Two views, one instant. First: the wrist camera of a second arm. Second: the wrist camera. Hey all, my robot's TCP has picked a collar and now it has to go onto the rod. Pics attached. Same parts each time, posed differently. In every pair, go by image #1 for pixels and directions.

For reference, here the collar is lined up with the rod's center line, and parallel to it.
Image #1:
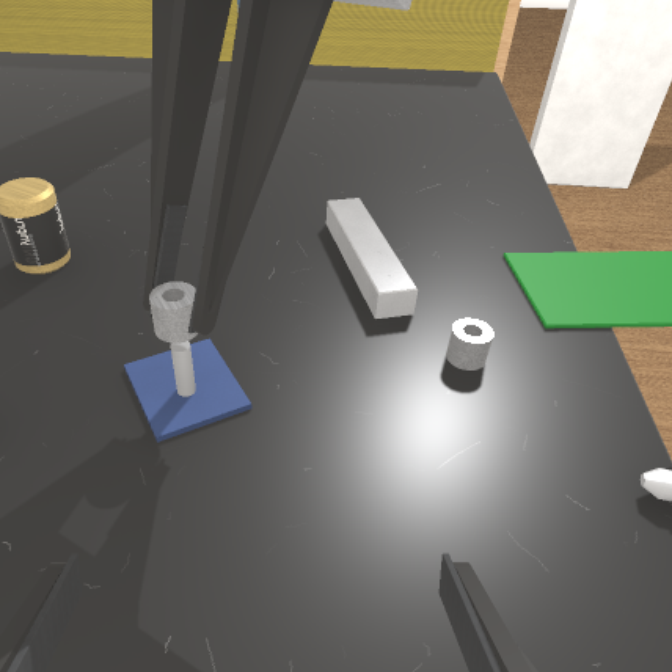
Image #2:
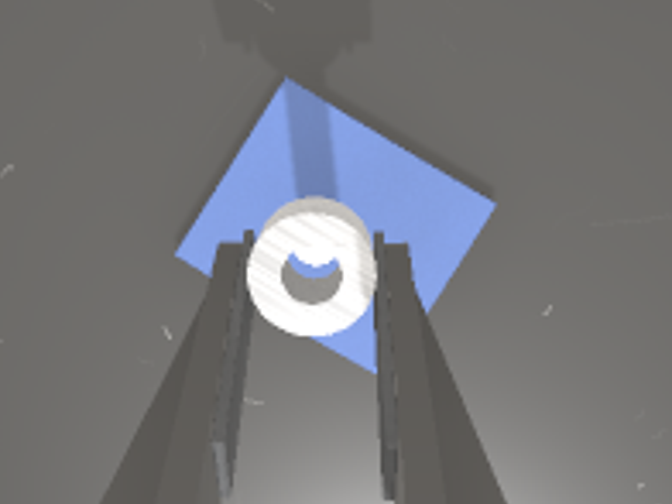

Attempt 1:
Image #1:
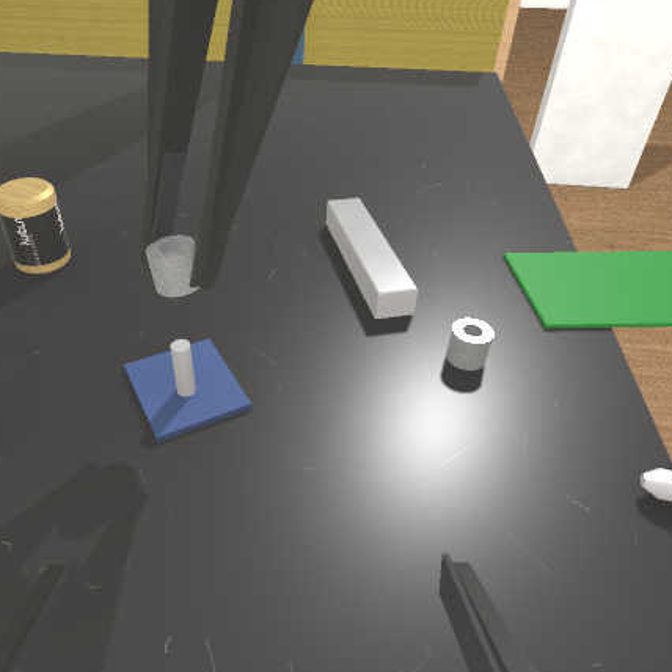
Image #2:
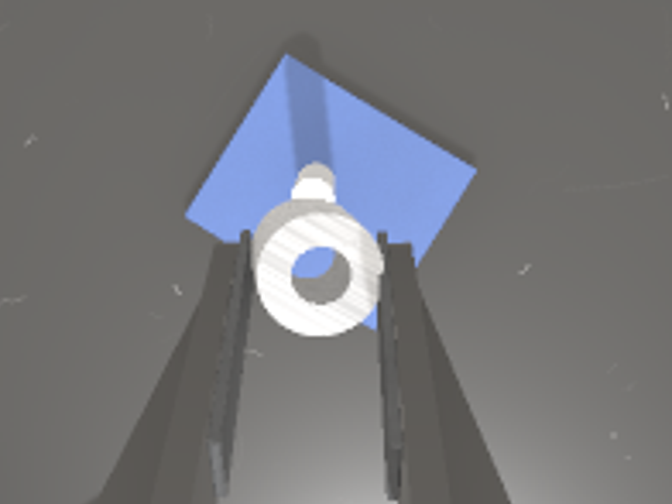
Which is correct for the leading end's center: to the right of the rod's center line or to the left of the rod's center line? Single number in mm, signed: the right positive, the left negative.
3
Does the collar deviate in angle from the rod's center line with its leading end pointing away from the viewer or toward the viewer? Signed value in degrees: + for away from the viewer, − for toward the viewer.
-6
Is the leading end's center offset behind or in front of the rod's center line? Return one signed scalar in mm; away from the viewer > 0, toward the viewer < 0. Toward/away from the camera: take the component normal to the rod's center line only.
3
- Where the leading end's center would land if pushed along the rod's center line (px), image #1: (187, 339)
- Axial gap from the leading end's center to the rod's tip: 24 mm

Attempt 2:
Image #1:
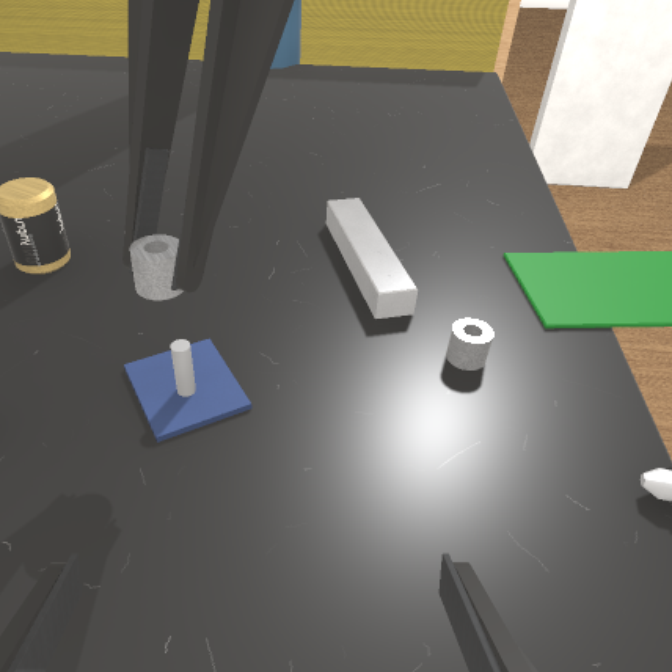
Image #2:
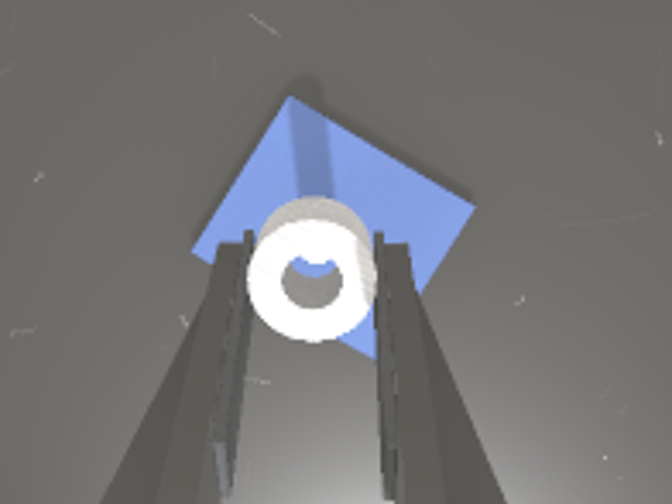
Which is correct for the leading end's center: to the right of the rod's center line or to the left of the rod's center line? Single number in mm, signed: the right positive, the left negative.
-4
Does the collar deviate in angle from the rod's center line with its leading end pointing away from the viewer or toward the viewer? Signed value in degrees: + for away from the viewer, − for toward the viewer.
-2
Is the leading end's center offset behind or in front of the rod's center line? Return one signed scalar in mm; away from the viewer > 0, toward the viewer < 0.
-4
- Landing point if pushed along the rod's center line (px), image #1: (171, 353)
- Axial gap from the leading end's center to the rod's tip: 28 mm

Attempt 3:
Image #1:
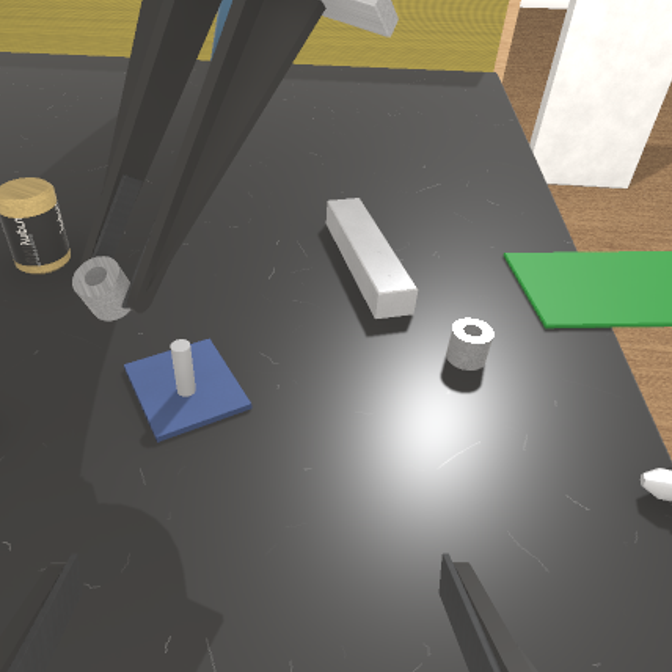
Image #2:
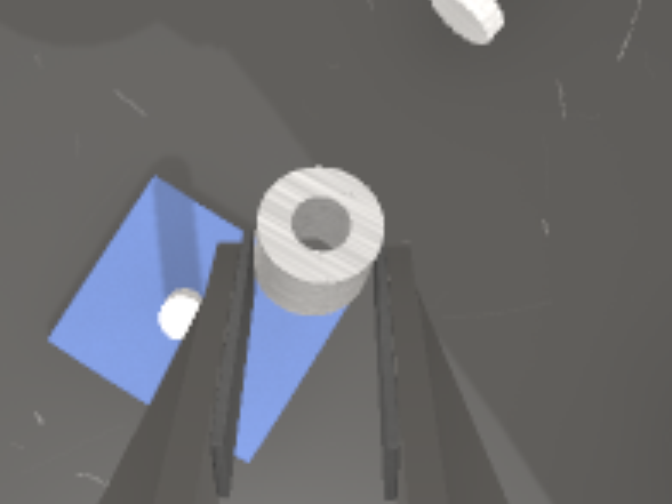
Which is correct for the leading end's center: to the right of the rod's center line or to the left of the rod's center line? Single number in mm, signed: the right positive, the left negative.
-19
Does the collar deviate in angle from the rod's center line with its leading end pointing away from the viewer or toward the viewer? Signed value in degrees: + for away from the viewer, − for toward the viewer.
15
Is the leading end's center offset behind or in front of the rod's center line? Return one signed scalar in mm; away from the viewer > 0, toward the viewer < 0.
7
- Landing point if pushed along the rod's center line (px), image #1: (123, 343)
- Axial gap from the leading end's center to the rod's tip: 18 mm

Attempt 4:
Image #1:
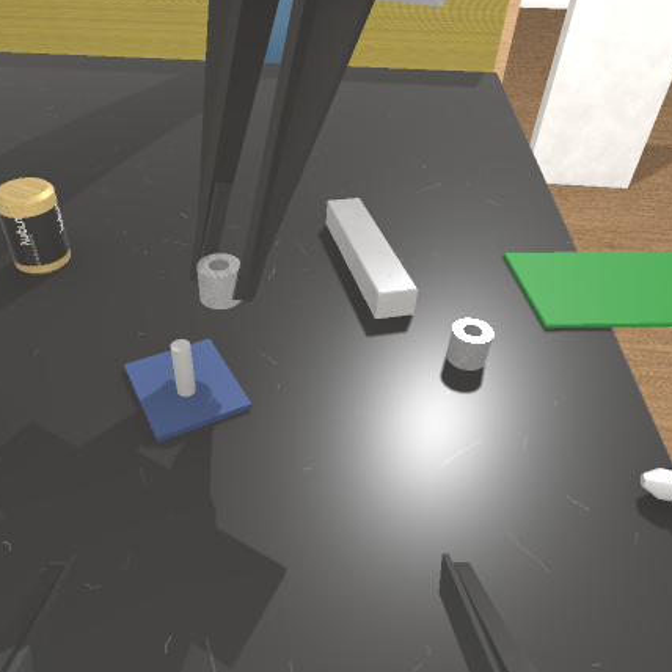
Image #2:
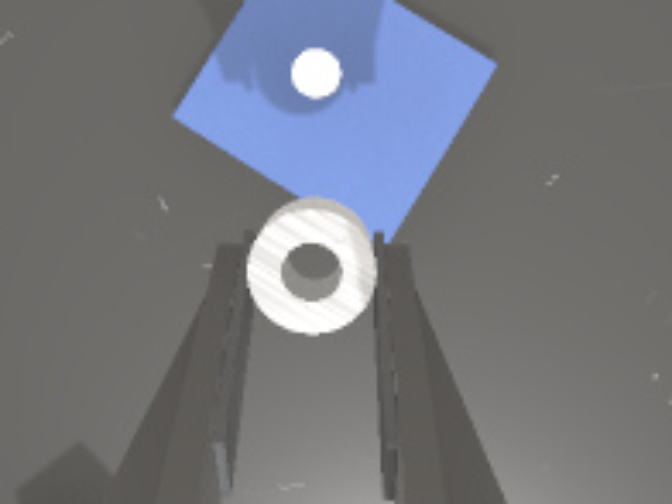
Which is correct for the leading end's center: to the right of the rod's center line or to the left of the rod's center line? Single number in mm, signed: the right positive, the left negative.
17
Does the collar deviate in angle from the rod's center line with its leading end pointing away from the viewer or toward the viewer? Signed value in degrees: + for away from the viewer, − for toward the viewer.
0
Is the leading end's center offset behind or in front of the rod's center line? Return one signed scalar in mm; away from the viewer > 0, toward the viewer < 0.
19
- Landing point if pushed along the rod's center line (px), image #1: (222, 309)
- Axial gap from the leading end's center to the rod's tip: 5 mm
